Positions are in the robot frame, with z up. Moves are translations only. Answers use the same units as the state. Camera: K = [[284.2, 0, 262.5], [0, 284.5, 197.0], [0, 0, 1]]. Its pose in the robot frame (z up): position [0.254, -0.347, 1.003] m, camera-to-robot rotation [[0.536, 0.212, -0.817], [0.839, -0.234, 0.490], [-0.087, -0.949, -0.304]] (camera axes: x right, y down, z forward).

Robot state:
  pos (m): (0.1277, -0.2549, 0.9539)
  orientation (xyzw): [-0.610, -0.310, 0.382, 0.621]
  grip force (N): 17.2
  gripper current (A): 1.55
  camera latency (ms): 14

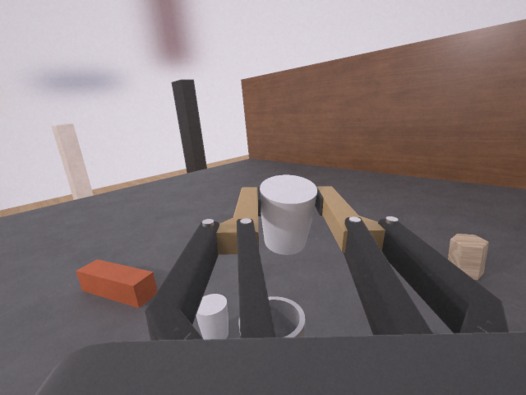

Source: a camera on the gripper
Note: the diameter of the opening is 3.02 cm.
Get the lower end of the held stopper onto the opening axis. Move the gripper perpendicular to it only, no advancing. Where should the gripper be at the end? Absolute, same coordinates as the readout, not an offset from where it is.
(0.1493, -0.2824, 0.9539)
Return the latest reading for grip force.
17.2 N
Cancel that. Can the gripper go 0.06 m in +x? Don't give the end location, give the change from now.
(0.0600, 0.0000, 0.0000)
